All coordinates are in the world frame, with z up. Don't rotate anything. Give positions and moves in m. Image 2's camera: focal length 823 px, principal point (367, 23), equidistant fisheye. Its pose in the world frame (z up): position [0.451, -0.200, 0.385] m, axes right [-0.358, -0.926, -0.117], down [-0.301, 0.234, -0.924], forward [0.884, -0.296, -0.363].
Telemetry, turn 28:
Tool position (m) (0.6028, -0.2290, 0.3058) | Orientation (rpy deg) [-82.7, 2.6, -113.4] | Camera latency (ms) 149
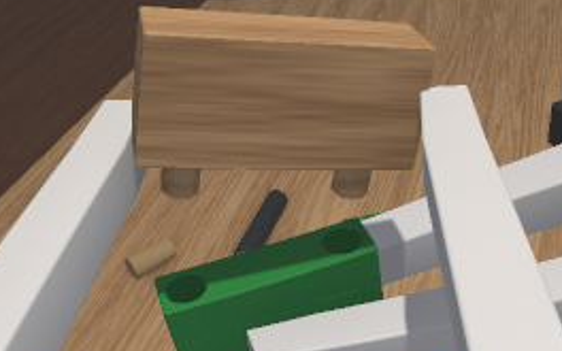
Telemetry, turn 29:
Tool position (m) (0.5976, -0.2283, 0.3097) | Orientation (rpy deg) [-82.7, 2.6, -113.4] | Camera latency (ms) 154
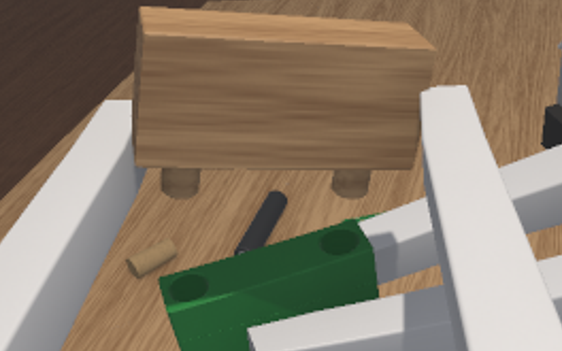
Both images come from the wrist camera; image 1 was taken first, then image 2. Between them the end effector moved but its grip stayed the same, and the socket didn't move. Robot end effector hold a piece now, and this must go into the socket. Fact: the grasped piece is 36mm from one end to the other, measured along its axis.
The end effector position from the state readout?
(0.5976, -0.2283, 0.3097)
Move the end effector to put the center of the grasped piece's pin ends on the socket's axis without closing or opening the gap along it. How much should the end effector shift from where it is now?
(0.0042, 0.0031, 0.0004)
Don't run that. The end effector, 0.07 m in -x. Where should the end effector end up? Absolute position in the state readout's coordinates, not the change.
(0.5276, -0.2283, 0.3097)
